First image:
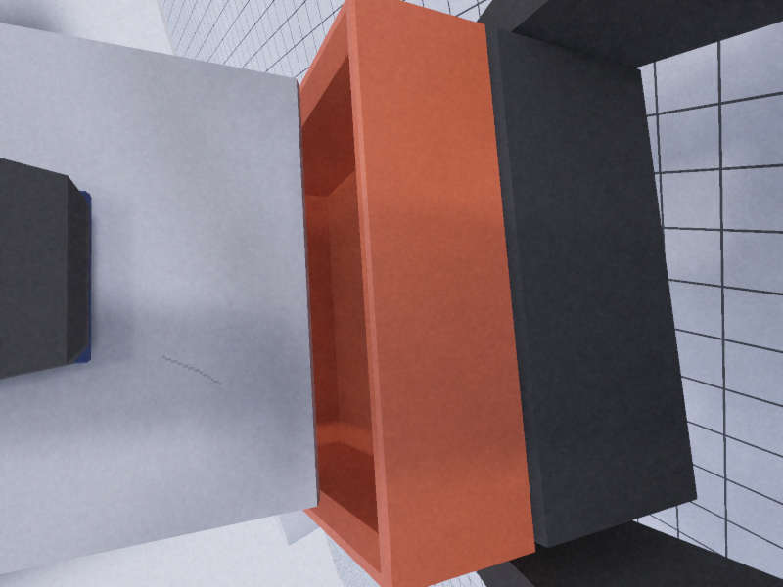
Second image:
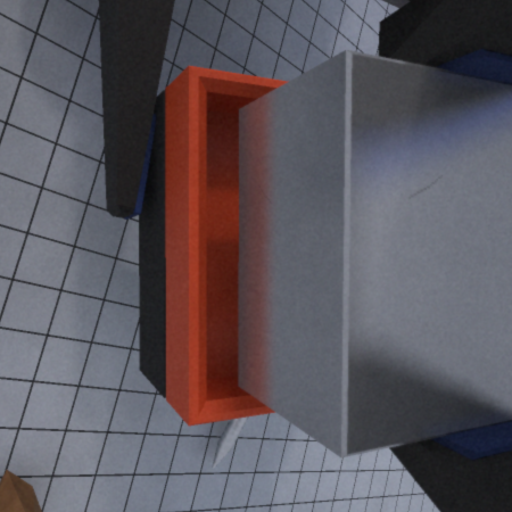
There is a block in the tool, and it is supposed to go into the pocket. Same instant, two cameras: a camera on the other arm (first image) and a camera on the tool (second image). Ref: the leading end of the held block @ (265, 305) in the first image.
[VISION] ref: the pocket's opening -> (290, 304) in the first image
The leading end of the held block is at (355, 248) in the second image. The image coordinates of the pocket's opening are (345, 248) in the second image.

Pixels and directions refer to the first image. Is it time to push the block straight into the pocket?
Yes. It's lined up and straight, so push it straight in.
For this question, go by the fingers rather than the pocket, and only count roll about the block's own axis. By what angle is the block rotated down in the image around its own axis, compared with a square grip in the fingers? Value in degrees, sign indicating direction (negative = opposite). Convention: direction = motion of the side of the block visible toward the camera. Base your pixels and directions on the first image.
0
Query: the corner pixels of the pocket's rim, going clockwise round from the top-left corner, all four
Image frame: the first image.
(340, 36), (371, 546), (261, 455), (252, 190)
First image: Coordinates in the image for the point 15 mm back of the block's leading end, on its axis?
(160, 307)
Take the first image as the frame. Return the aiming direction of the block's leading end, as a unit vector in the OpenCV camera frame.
[0.90, -0.01, 0.44]
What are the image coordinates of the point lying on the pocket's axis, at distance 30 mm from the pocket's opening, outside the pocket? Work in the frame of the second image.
(441, 253)
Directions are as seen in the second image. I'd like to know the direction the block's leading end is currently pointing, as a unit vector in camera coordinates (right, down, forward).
[-0.50, -0.05, 0.87]
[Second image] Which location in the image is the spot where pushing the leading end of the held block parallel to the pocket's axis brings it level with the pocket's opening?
(345, 248)
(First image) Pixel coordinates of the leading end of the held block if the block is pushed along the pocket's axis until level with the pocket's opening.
(290, 304)
